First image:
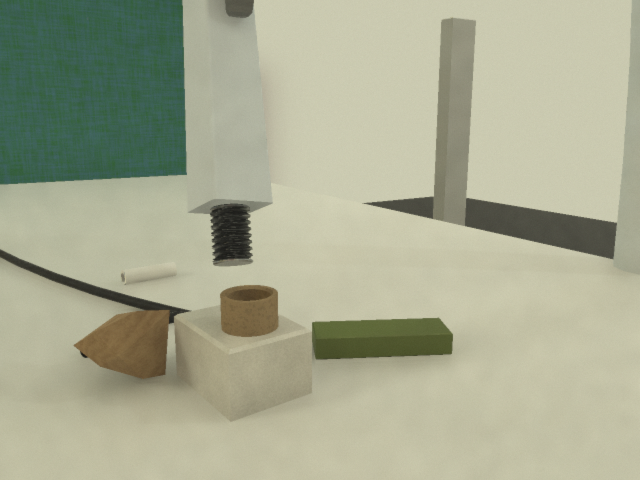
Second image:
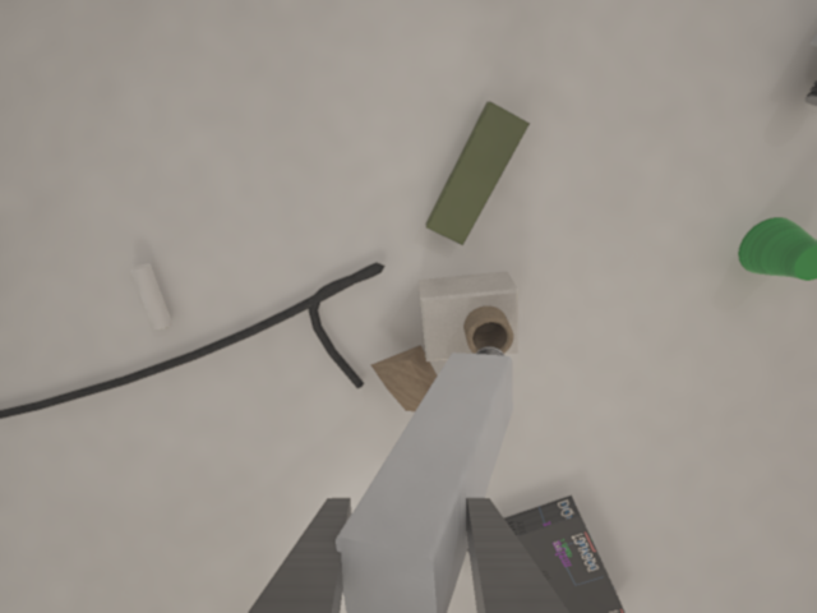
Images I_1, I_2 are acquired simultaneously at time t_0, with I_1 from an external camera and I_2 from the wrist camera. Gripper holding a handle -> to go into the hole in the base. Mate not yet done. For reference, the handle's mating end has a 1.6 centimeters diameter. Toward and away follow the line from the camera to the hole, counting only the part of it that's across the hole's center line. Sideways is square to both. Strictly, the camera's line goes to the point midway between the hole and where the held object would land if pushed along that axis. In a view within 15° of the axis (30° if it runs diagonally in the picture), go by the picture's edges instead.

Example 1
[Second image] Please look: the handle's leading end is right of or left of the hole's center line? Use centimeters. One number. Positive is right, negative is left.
-0.33
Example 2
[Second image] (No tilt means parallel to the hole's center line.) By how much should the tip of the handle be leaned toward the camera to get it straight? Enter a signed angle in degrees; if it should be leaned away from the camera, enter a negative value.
14°
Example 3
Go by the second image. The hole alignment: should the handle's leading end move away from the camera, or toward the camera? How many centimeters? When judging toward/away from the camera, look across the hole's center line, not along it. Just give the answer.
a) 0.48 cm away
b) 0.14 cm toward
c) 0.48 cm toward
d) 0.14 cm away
c
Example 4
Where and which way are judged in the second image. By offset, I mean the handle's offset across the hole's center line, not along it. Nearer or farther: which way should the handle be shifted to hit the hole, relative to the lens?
Nearer
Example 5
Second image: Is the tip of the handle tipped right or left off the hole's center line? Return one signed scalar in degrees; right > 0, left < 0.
17
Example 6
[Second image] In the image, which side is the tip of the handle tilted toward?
Right
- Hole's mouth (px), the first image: (249, 293)
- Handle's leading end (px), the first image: (233, 263)
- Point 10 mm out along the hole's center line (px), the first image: (248, 268)
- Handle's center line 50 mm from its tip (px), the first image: (225, 138)
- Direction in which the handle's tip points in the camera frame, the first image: [0.08, 0.98, -0.15]
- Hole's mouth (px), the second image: (490, 338)
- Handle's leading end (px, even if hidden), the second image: (490, 362)
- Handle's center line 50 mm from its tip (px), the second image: (465, 416)
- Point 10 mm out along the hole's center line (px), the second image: (493, 348)
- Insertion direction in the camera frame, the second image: [0.00, -0.40, 0.91]
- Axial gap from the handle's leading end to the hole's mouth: 1.23 cm
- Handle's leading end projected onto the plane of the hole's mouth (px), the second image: (486, 349)
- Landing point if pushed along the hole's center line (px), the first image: (234, 294)
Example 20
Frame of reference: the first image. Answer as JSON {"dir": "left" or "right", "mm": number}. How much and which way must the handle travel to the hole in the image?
{"dir": "right", "mm": 5.8}
